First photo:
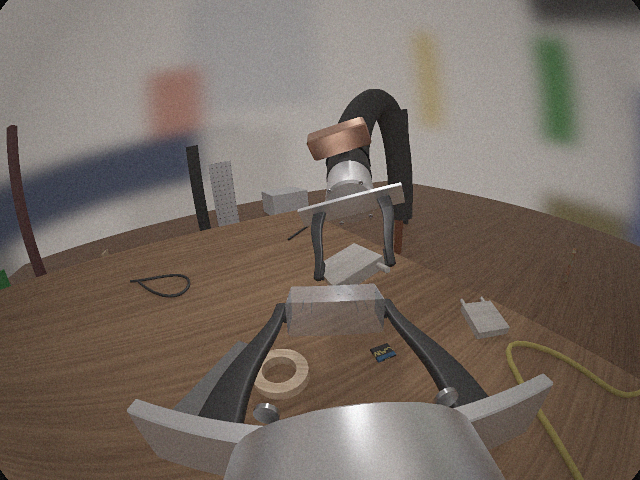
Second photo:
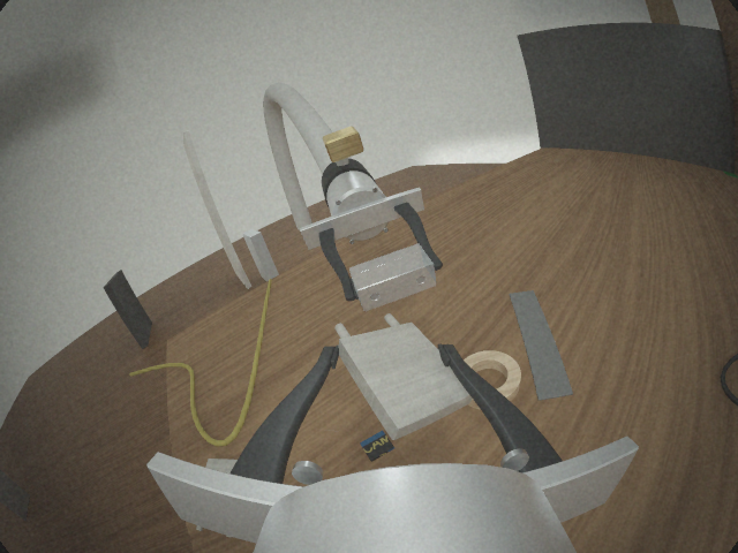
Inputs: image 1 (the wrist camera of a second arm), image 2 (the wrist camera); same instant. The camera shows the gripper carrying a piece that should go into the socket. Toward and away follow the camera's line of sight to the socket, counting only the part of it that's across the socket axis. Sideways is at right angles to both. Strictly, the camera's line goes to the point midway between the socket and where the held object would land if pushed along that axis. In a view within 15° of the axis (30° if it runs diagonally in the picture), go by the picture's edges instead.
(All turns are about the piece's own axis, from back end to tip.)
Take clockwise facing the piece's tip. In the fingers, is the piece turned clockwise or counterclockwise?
counterclockwise
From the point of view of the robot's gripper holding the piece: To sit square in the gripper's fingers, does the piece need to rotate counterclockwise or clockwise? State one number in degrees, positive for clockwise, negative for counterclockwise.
-10
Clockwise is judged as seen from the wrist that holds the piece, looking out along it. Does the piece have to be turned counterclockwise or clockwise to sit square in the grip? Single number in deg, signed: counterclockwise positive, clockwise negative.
10
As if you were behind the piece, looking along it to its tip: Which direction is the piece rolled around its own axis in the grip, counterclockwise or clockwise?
clockwise
